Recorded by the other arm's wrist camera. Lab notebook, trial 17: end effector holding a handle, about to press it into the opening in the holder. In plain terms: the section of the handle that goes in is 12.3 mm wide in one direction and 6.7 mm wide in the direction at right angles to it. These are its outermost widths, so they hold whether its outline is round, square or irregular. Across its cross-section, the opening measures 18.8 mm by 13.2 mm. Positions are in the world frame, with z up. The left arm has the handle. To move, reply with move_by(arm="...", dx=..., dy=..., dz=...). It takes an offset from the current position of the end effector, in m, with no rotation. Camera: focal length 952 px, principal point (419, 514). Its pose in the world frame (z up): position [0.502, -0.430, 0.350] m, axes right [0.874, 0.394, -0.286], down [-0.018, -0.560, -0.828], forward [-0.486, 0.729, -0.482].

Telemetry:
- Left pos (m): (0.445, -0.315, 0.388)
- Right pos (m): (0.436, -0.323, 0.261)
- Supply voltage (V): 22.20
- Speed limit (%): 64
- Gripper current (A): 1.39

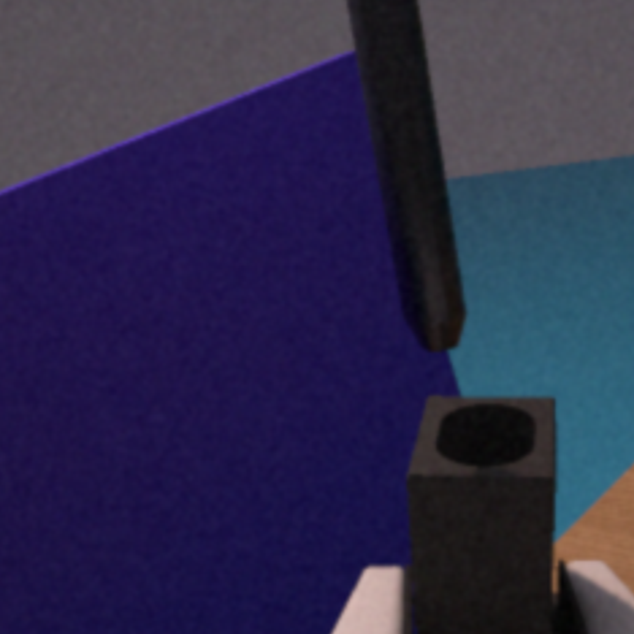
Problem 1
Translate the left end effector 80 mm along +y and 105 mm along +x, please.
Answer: move_by(arm="left", dx=0.105, dy=0.080, dz=0.000)
